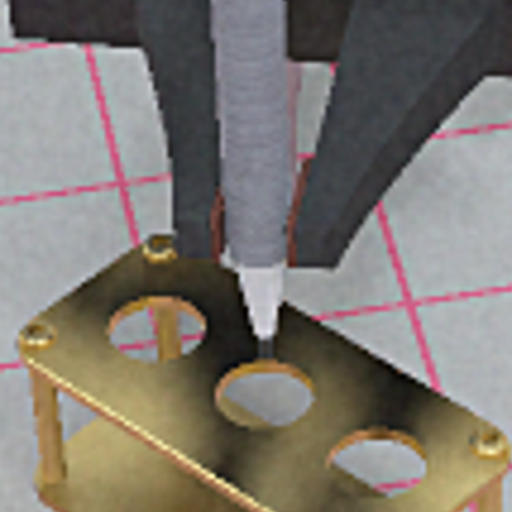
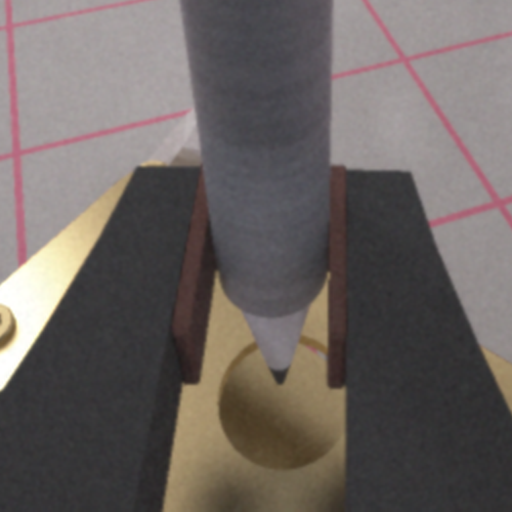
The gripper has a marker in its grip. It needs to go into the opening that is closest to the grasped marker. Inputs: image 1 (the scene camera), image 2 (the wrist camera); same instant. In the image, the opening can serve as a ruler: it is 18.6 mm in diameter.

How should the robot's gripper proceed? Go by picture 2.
It's lined up and straight, so slide it straight in.
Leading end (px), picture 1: (265, 357)
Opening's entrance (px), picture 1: (264, 394)
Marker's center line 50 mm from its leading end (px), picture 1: (254, 137)
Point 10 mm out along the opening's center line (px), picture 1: (262, 353)
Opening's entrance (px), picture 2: (284, 396)
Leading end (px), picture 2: (280, 380)
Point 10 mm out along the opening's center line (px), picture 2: (282, 361)
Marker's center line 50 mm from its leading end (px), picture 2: (264, 112)
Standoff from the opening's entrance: 0.0077 m
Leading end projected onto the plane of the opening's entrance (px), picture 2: (281, 407)
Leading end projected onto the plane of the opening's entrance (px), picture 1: (267, 389)
